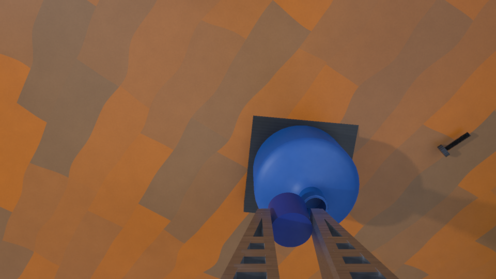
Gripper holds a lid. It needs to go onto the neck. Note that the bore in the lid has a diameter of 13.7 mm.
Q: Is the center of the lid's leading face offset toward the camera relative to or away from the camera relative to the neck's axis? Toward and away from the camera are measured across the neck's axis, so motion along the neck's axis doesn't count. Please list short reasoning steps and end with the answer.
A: Leading end at (286, 208), neck at (314, 208)
Gap along the axis ≈ 2.7 mm
Pushed straight on, it lands at (286, 205)
Its miss has a component of 10.8 px toward the camera
Scale that way ≈ 2.04 px/mm
Offset = 10.8 / 2.04 = 5.3 mm
So: toward
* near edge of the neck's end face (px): (311, 196)
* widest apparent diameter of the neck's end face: 27 px
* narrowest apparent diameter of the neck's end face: 24 px
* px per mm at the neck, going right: 2.3
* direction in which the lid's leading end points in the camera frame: [-0.01, -0.39, 0.92]
